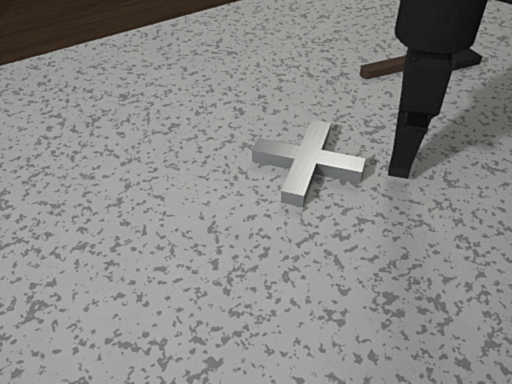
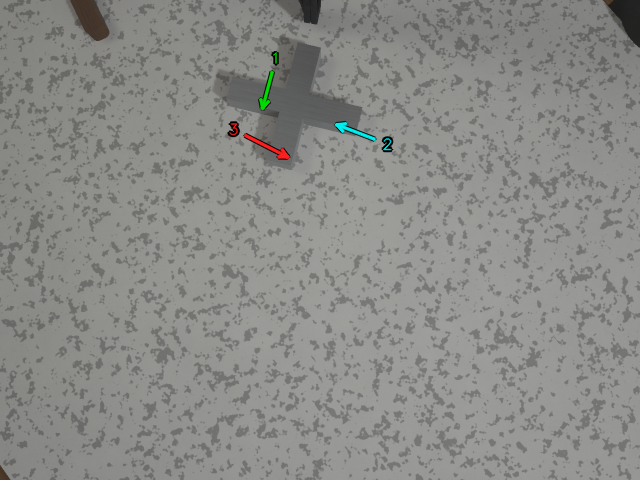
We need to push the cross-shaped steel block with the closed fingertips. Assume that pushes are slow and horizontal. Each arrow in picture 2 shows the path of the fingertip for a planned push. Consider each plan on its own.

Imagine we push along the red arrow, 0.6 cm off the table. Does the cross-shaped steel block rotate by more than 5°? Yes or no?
Yes

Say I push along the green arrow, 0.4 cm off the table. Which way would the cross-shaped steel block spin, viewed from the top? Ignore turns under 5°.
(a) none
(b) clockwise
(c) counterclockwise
c

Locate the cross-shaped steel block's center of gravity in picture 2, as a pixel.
[294, 106]
